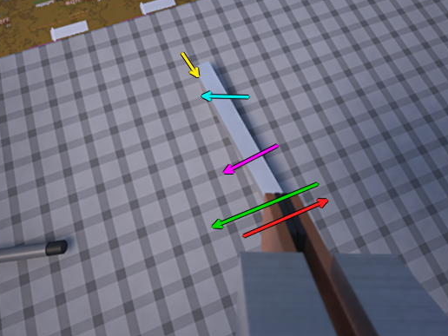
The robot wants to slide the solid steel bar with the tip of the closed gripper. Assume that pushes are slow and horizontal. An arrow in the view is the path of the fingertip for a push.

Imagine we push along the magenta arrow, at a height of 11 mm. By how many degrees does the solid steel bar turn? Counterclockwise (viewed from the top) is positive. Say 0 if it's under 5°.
-29

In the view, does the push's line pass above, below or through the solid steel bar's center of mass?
Below it

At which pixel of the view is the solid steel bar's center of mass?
(241, 140)

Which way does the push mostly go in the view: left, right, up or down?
left
